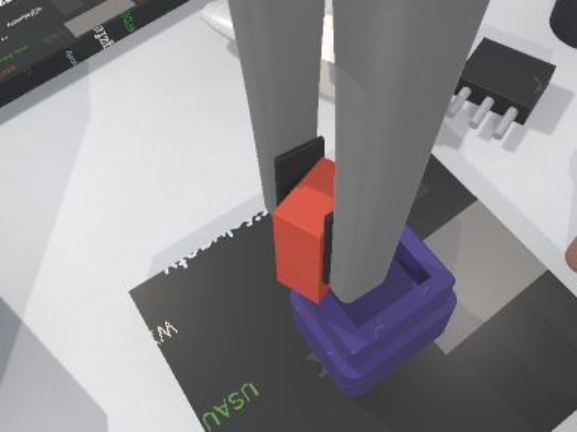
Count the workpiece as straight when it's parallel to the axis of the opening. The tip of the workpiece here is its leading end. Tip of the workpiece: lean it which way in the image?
Right

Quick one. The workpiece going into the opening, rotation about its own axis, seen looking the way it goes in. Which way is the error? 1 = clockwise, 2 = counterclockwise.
2

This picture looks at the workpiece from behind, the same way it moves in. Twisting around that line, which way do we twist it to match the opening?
Clockwise.

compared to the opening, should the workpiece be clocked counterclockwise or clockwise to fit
clockwise

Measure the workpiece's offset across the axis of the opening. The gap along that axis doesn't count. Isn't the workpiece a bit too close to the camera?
No

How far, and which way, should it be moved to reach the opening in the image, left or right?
11 mm right

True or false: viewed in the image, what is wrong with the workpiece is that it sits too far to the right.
False

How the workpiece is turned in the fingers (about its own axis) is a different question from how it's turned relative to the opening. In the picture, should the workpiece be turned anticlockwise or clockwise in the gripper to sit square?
clockwise

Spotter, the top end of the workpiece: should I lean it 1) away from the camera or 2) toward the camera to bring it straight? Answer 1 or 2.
2

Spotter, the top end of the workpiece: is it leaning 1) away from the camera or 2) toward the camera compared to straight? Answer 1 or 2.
1
